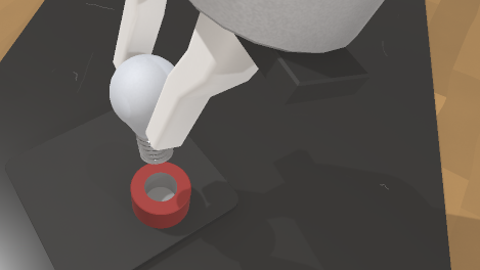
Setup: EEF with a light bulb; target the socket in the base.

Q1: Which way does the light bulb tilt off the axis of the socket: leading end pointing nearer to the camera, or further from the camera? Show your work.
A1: If it were straight, the light bulb would be seen about 34° from end-on
It's seen about 47° from end-on
Its top leans 47 - 34 = 13° further from the camera, so its leading end points nearer to the camera
So: Nearer

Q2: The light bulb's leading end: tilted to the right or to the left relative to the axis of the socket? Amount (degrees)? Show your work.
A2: Leading end at (156,153)
30 mm back along its center line: (146,92)
If it were straight, that would be at (156,105)
The difference has a component of 10.0 px to the left
At about 2.82 px/mm, that's 10.0 / 2.82 = 3.5 mm
Its top leans asin(3.5 / 30) = 7° that way, so its leading end points to the right
So: 7° right
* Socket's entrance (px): (160,186)
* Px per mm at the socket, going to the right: 2.2
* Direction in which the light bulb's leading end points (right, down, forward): [0.13, 0.75, 0.65]
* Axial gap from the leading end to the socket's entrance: 29.1 mm
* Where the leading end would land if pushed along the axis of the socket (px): (156,187)
